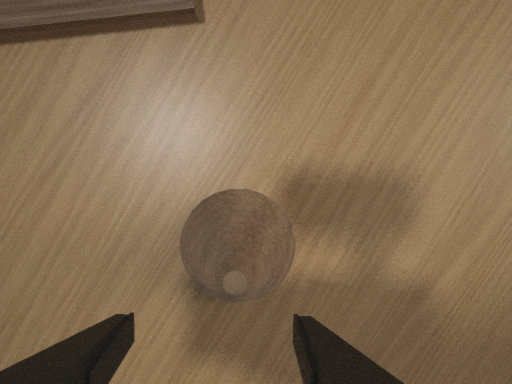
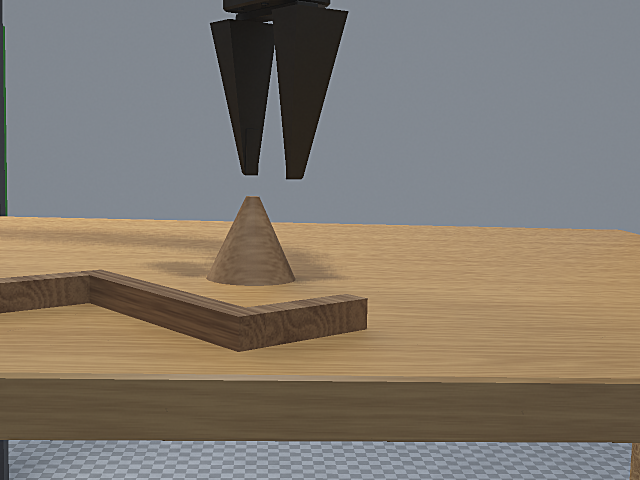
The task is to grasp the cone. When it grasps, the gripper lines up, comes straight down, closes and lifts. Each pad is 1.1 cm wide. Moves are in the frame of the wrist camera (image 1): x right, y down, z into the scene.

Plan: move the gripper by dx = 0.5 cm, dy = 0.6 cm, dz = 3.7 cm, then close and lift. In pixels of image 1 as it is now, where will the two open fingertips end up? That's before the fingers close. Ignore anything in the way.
(173, 308) and (295, 309)

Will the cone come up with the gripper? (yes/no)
no
